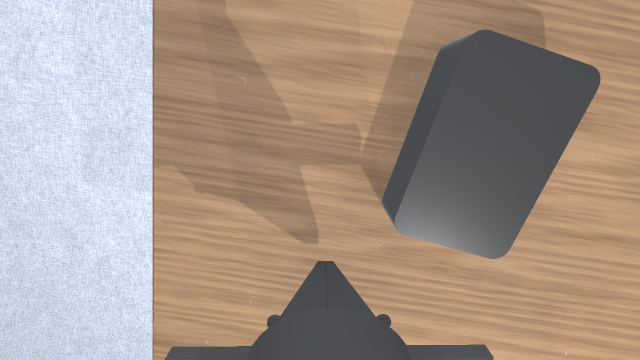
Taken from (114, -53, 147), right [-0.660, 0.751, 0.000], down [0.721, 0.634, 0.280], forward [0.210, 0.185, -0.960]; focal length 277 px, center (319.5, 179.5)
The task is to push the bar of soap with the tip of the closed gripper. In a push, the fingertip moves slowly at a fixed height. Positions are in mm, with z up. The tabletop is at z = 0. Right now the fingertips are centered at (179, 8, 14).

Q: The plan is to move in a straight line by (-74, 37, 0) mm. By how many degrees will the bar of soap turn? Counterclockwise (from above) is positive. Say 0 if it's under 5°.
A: 20

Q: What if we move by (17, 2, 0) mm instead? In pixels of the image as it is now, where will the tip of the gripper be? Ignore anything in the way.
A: (308, 288)
